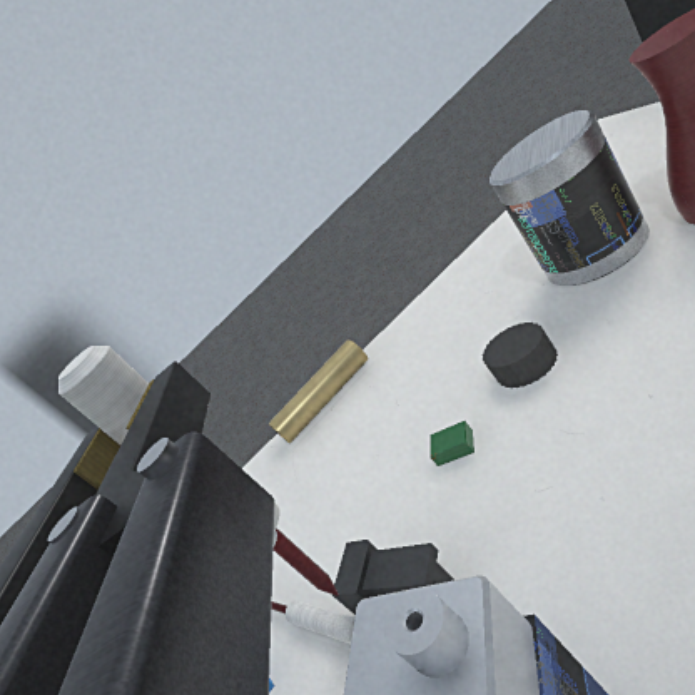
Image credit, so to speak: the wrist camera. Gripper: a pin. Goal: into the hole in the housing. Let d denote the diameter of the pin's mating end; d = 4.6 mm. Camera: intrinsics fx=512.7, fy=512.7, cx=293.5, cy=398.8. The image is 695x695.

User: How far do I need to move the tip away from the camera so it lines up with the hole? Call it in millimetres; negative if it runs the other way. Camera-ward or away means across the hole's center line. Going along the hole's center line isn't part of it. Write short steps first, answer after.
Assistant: Tip at (337, 594), hole at (412, 619)
Gap along the axis ≈ 14.9 mm
Pushed straight in, it lands at (370, 622)
Its miss has a component of 32.2 px further from the camera
Scale that way ≈ 2.89 px/mm
Offset = 32.2 / 2.89 = 11.1 mm
Answer: -11.1
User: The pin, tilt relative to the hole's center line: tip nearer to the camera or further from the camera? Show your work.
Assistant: If it were straight, the pin would be seen about 50° from end-on
It's seen about 45° from end-on
Its back end leans 50 - 45 = 5° nearer to the camera, so its tip points further from the camera
Answer: Further
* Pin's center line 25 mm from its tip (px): (280, 544)
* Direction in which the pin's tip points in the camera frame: [0.59, 0.67, 0.45]
